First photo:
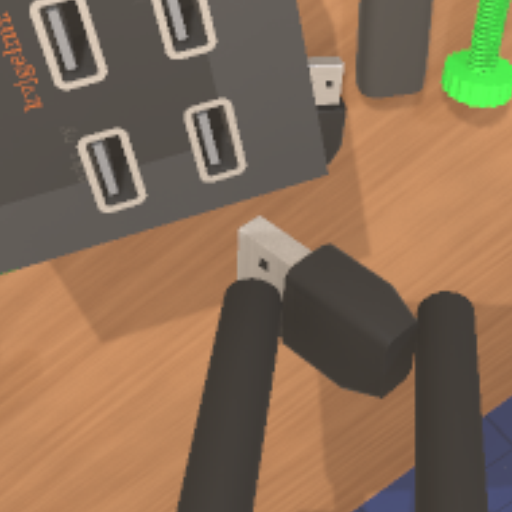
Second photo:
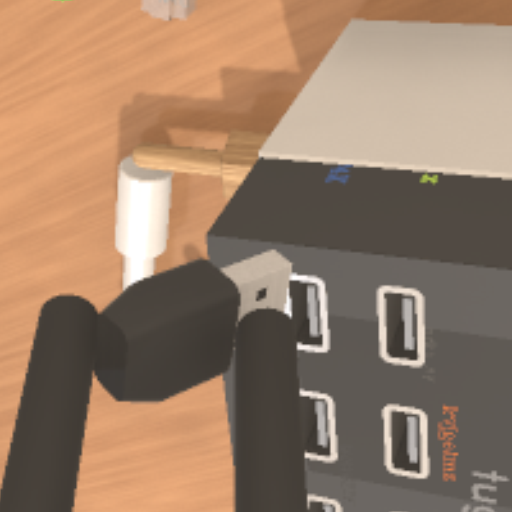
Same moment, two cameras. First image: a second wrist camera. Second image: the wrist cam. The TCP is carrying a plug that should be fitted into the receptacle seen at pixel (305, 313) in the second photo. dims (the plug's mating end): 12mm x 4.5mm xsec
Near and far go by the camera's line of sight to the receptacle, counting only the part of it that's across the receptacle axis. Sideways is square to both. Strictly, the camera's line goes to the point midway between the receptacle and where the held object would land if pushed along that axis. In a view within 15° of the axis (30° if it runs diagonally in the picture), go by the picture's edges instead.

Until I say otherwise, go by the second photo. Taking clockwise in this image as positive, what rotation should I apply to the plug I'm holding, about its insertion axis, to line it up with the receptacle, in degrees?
-11°

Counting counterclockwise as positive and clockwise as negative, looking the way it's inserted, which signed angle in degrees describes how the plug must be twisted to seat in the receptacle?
11°

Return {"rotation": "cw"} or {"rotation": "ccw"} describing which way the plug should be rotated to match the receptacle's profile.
{"rotation": "ccw"}

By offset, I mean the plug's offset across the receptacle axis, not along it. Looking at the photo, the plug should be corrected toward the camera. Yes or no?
No

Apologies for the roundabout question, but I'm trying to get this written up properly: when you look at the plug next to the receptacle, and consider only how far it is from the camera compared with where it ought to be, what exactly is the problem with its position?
It's too close to the camera

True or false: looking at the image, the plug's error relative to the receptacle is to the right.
False

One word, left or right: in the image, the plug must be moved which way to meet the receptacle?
right

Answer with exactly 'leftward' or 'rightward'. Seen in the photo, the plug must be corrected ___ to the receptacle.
rightward

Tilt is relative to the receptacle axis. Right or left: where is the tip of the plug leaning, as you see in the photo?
right

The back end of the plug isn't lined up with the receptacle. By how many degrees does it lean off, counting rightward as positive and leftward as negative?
-30°

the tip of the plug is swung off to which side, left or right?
right
